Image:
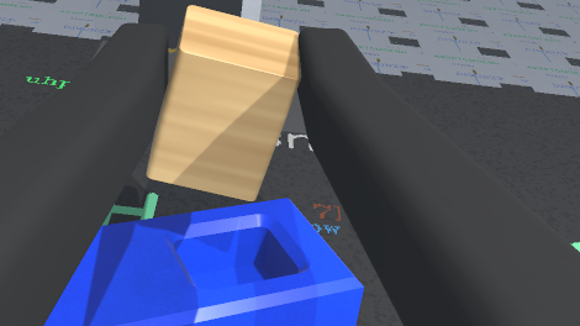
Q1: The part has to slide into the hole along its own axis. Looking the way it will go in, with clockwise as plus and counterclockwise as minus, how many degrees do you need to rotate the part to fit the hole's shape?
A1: -24°
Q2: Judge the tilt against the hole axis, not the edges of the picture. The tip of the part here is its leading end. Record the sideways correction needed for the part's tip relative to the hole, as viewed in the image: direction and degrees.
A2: Right, 9°
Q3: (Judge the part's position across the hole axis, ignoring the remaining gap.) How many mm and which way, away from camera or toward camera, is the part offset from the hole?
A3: 4.5 mm toward the camera.
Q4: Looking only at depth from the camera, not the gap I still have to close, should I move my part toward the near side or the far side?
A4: Toward the far side.
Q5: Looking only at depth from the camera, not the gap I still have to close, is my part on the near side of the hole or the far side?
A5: It's on the near side.
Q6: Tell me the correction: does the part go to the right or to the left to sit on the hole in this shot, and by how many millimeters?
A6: To the right, 8.4 millimeters
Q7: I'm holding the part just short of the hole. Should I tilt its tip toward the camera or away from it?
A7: Toward the camera.
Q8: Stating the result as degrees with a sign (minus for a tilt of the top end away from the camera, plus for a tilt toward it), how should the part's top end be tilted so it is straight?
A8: -10°
